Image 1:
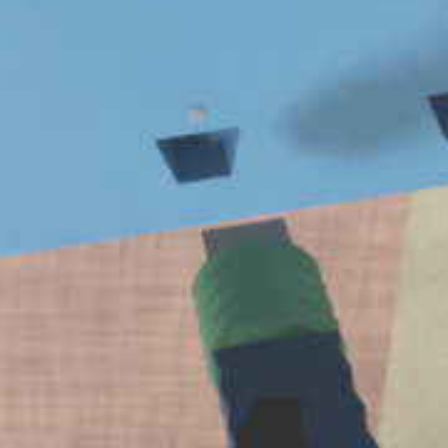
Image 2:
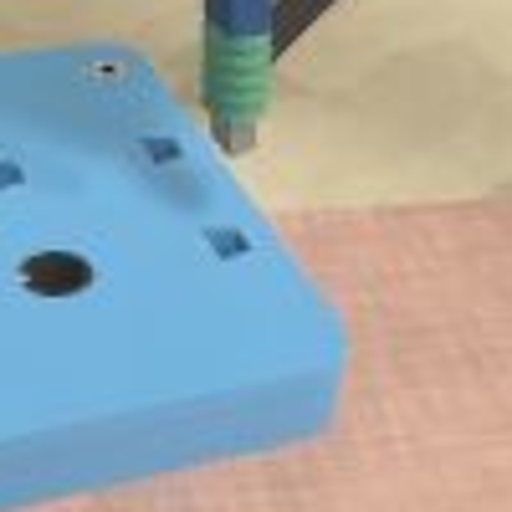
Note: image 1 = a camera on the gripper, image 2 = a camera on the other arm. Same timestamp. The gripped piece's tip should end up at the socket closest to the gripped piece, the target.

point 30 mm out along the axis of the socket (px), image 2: (241, 101)
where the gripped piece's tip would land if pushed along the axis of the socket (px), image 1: (225, 157)
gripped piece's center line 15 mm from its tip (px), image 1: (265, 318)
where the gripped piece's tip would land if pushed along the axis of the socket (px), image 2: (224, 232)
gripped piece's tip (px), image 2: (233, 144)
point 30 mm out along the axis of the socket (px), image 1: (228, 299)

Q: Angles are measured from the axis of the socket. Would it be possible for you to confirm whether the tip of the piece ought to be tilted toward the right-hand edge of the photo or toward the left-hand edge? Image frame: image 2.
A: It ought to be tilted toward the left-hand edge.

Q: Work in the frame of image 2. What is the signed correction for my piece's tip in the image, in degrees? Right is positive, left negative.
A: -3°
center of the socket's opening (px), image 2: (227, 241)

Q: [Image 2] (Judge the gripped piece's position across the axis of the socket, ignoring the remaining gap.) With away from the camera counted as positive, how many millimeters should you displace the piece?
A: -3.0 mm

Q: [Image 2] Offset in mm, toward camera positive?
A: -3.0 mm

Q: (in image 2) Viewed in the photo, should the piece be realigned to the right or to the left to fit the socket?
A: Right

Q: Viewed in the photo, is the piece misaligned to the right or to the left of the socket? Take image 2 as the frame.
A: Left
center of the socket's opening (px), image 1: (201, 156)
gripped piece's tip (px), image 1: (245, 244)
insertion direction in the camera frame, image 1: [-0.05, -0.42, 0.90]
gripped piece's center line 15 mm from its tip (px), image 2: (235, 70)
